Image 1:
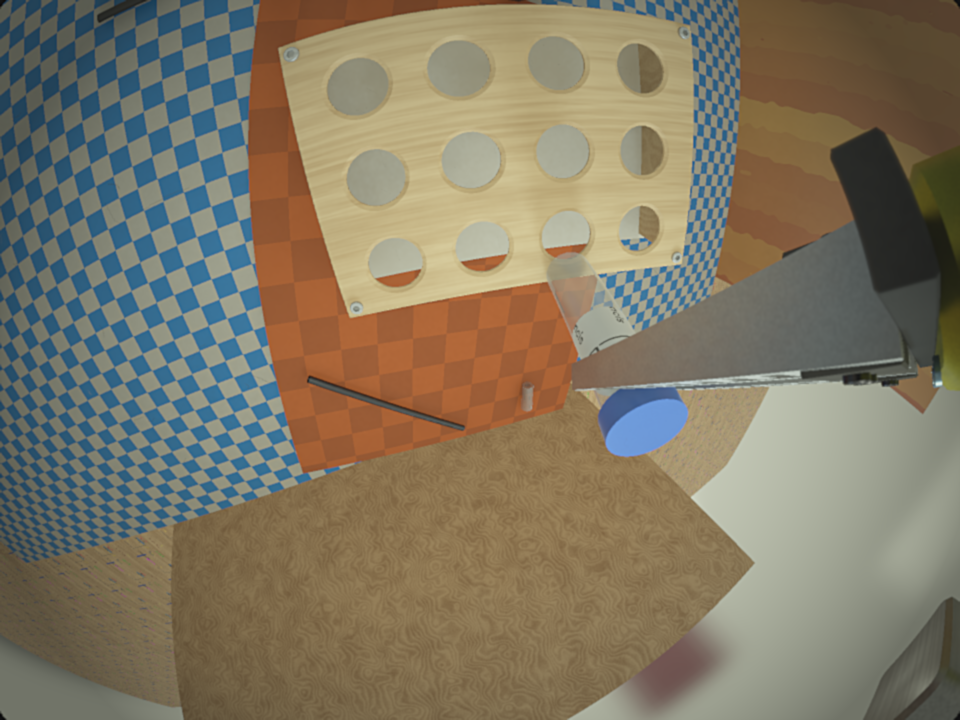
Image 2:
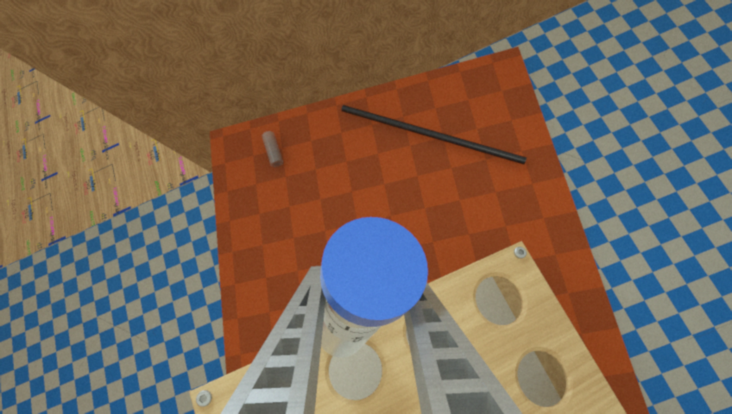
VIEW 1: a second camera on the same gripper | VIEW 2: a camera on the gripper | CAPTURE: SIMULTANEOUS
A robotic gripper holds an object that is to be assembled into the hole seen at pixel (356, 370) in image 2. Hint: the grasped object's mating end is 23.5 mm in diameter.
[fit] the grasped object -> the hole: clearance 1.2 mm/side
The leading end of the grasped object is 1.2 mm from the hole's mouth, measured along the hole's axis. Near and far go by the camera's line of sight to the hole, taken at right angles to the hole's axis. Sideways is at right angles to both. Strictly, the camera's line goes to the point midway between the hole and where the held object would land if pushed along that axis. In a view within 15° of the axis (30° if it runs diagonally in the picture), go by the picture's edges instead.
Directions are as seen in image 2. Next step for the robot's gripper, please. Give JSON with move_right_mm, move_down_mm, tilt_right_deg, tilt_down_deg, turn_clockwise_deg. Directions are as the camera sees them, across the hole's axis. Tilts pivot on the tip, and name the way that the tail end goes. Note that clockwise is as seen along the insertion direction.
{"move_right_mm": 7.3, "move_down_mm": 17.2, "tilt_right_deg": -3, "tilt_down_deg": 5, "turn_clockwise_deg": 0}
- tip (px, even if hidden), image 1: [568, 272]
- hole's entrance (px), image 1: [567, 236]
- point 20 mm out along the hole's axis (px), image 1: [583, 251]
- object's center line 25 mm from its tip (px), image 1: [582, 298]
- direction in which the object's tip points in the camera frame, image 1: [-0.07, -0.66, 0.75]
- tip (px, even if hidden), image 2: [341, 332]
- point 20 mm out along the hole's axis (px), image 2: [359, 370]
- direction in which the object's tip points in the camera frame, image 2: [-0.15, 0.46, 0.88]
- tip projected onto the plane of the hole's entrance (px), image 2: [341, 332]
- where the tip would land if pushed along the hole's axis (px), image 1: [567, 271]
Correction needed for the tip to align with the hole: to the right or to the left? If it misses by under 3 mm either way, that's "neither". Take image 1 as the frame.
right
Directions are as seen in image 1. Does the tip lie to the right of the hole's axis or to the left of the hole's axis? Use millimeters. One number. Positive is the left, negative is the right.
12
